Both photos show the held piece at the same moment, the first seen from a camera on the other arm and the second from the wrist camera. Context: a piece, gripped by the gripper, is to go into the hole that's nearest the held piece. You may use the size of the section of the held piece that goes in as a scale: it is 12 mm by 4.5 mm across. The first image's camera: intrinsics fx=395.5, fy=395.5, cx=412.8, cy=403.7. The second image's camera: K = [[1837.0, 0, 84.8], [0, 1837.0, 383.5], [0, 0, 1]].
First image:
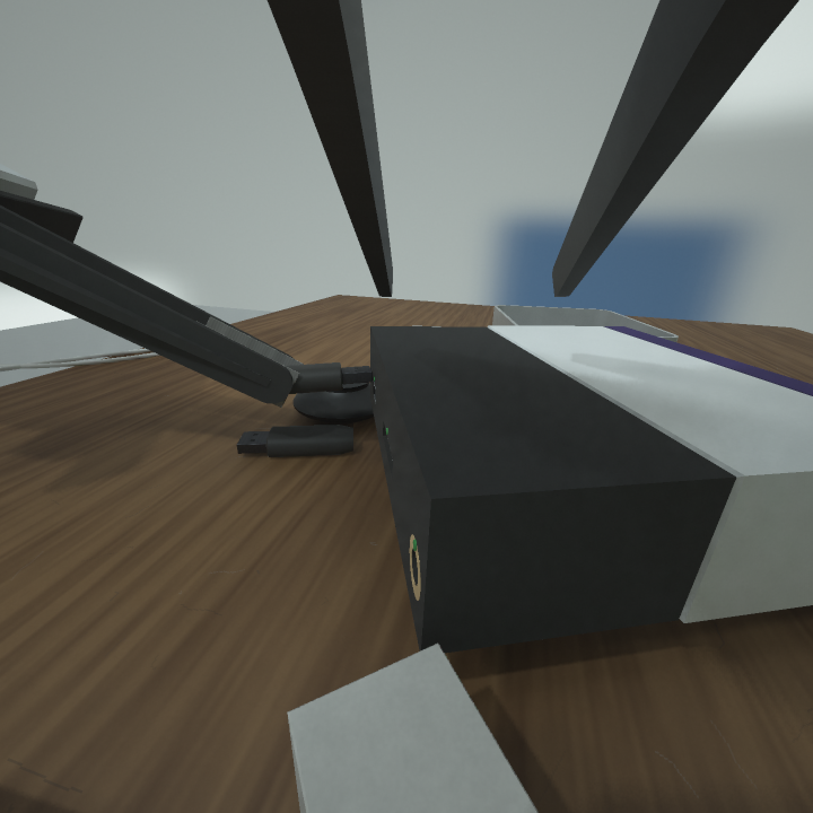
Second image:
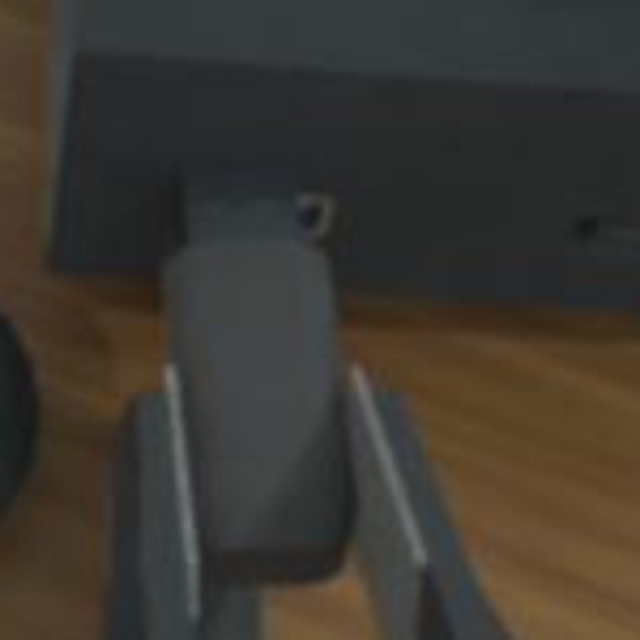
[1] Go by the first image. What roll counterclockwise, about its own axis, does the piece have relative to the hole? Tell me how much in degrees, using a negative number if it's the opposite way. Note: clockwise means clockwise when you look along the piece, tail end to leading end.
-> 6

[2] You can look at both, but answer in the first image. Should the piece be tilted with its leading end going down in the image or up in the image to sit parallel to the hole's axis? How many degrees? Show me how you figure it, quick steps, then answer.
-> Leading end at (371, 373)
20 mm back along its center line: (321, 377)
If it were straight, that would be at (321, 374)
The difference has a component of 2.8 px down in the image
At about 2.48 px/mm, that's 2.8 / 2.48 = 1.1 mm
Its tail end leans asin(1.1 / 20) = 3° that way, so its leading end points up in the image
=> 3° down

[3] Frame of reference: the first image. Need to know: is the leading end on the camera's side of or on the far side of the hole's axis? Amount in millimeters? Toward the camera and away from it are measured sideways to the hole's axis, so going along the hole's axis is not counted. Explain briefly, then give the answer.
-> The first image: leading end at (371, 373), hole at (374, 391)
The second image: leading end at (235, 179), hole at (266, 214)
Let g be the gap along the axis, d the offset away from the first image's camera, and s the offset downward in the first image
s ≈ -7.3 mm
In the first image it looks 1.2 mm out along the axis: 1.0 g + 0.08 d = 1.2
In the second image it looks -3.0 mm across the axis (right is positive): -0.99 d + 0.1 s = -3.0
Solving: g = 1.0 mm, d = 2.3 mm
=> 2.3 mm to the far side

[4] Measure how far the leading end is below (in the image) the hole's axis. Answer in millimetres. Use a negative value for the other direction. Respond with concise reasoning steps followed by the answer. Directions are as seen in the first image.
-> Leading end at (371, 373), hole at (374, 391)
Gap along the axis ≈ 1.0 mm
Pushed straight in, it lands at (373, 373)
Its miss has a component of 17.7 px up in the image
Scale that way ≈ 2.43 px/mm
Offset = 17.7 / 2.43 = 7.3 mm
=> -7.3

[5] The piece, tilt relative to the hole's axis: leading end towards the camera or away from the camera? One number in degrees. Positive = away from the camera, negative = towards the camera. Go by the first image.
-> 1

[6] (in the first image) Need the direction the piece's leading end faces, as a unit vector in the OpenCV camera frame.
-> [0.98, -0.09, 0.18]

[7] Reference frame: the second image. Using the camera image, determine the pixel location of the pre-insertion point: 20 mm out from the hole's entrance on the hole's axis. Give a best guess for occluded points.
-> (278, 355)

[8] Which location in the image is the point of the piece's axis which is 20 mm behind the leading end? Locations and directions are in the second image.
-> (250, 329)

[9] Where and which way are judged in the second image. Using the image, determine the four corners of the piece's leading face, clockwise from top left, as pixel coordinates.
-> (180, 167), (292, 164), (288, 192), (178, 194)

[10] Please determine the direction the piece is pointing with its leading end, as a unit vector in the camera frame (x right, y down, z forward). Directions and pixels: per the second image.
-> [-0.03, -0.82, 0.57]

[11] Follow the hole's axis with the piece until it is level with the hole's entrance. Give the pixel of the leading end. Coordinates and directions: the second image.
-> (234, 172)

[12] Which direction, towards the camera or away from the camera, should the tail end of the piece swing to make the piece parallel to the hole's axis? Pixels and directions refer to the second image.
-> towards
